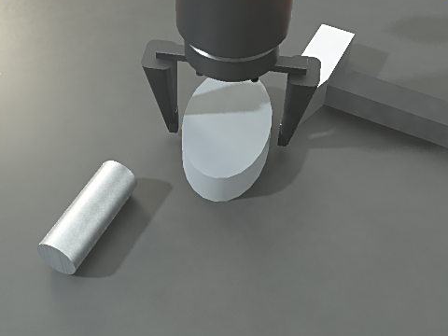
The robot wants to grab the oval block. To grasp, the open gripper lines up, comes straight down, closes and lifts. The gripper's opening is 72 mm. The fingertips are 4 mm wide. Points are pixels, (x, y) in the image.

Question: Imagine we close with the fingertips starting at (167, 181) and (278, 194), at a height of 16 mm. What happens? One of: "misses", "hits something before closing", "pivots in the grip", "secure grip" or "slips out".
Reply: slips out
